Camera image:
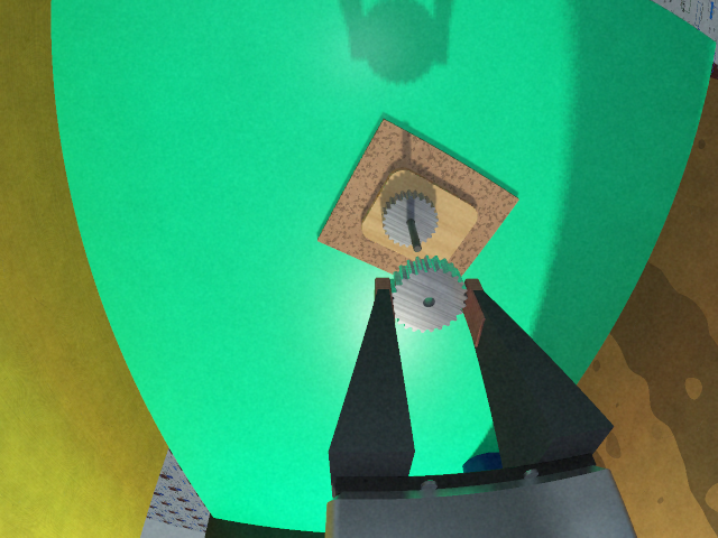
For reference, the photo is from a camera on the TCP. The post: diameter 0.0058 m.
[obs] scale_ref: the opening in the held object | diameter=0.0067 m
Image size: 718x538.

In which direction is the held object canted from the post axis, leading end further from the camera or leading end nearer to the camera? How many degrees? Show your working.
If it were straight, the held object would be seen about 37° from end-on
It's seen about 35° from end-on
Its rear end leans 37 - 35 = 2° nearer to the camera, so its leading end points further from the camera
Final answer: further, 2°
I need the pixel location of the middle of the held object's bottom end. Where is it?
(425, 288)
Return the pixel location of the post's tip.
(417, 249)
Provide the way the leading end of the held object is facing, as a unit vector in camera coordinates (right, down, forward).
[0.00, -0.51, 0.86]
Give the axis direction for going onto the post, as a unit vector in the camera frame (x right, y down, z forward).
[0.00, -0.55, 0.84]
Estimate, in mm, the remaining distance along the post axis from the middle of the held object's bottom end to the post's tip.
42.6 mm
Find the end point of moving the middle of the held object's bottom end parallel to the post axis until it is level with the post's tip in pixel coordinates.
(416, 250)
